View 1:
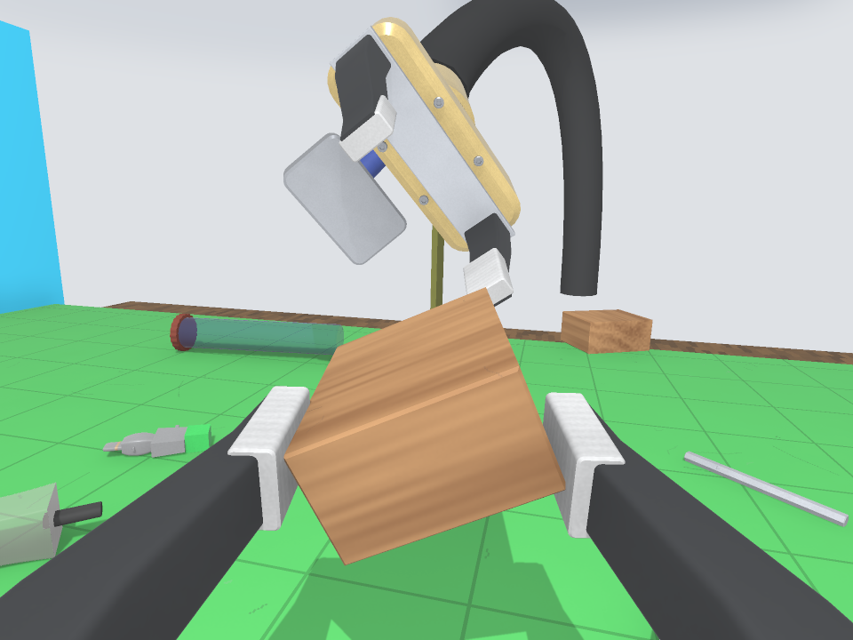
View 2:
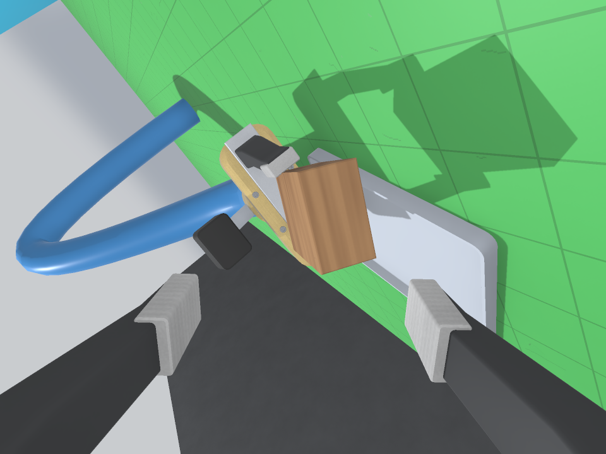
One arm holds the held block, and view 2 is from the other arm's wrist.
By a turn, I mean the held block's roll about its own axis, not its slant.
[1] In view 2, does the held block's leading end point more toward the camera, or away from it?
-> toward
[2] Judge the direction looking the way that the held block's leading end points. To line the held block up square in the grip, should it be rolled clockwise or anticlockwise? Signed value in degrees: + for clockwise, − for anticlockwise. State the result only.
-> 24
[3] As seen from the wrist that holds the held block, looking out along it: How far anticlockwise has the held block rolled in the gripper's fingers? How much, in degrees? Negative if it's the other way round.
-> 24
